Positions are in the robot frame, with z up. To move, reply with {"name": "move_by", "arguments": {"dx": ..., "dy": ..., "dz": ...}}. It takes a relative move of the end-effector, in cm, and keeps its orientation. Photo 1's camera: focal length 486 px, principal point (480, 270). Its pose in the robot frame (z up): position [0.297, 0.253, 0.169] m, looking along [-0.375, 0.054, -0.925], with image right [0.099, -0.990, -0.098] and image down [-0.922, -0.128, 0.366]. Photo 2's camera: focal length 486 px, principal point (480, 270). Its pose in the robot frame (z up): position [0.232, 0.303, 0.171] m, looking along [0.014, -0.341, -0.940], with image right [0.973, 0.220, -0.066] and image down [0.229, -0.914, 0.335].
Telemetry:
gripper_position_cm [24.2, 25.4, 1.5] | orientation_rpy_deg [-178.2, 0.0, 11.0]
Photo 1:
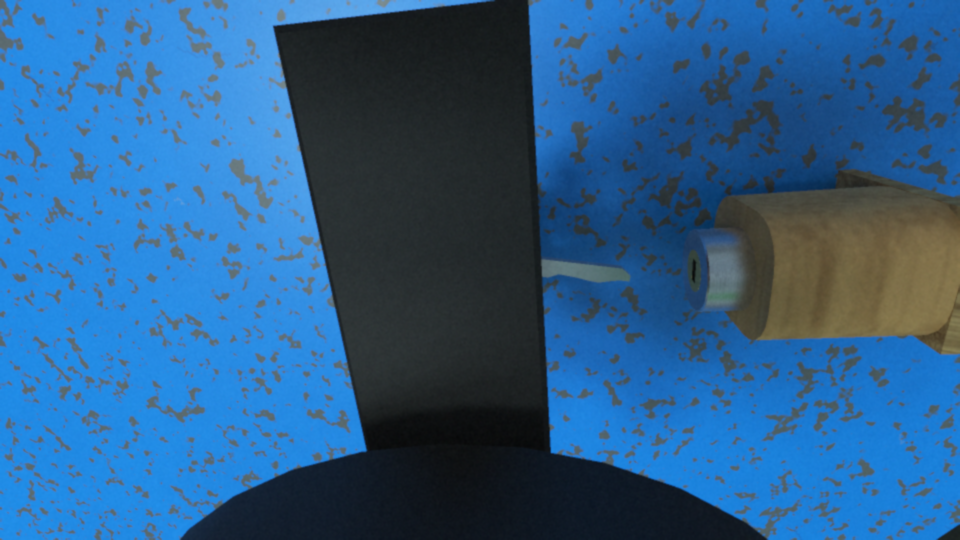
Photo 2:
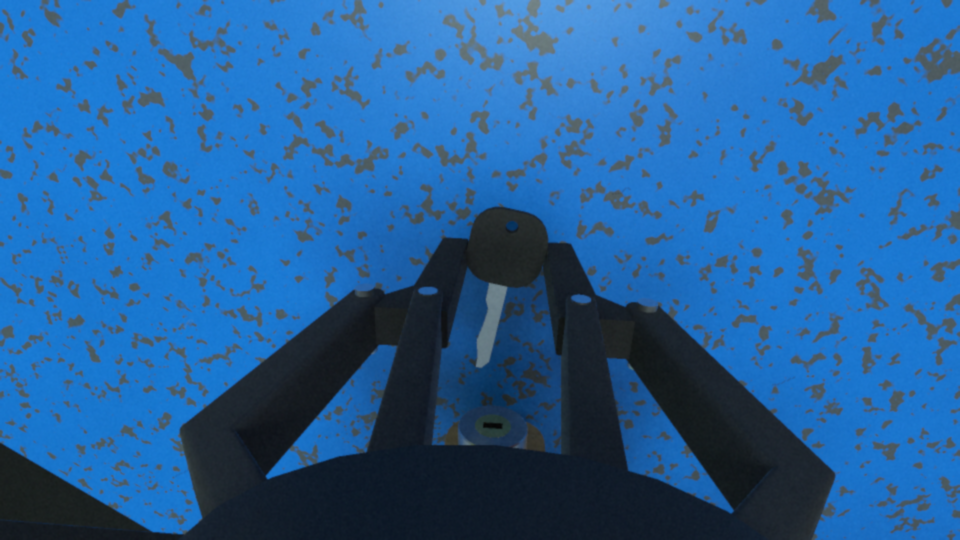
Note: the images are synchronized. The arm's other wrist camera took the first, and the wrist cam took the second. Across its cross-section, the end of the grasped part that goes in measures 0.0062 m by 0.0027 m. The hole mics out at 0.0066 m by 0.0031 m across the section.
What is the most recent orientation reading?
[-178.2, 0.0, 11.0]
